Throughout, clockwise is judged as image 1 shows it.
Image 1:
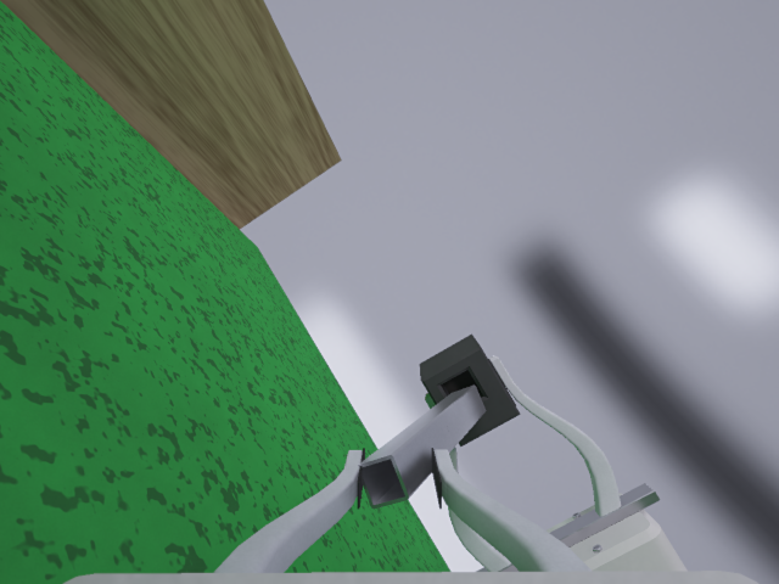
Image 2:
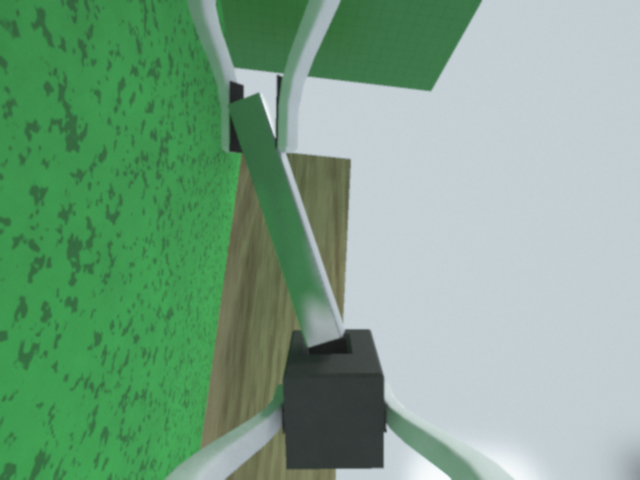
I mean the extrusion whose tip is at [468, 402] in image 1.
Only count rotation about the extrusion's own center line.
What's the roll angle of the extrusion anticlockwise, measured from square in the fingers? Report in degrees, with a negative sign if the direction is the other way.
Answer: 24
